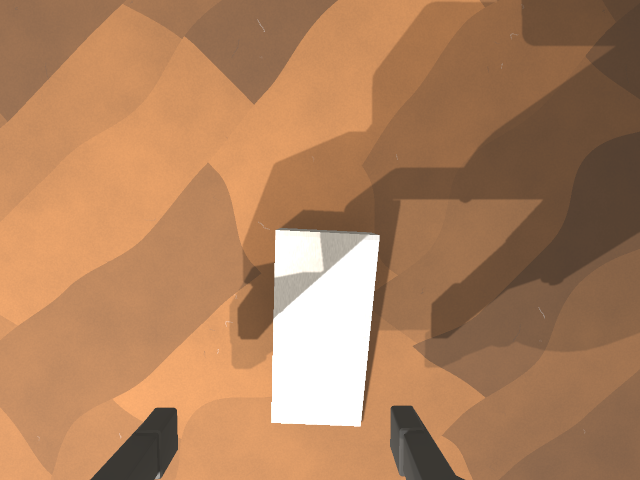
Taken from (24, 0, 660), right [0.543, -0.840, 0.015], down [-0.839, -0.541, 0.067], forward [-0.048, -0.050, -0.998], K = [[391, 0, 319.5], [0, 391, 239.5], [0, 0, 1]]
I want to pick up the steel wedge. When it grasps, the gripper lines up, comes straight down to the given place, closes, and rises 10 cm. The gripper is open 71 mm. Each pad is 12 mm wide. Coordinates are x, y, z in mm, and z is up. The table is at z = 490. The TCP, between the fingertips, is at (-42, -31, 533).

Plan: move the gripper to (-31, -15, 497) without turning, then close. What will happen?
A finger hits the steel wedge on the way in.

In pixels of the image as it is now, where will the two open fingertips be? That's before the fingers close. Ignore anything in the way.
(189, 341) and (357, 340)

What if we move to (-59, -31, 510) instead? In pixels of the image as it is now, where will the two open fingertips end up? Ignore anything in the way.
(176, 431) and (355, 429)

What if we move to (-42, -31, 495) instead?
(208, 380) and (372, 378)

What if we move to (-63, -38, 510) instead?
(187, 450) and (366, 448)
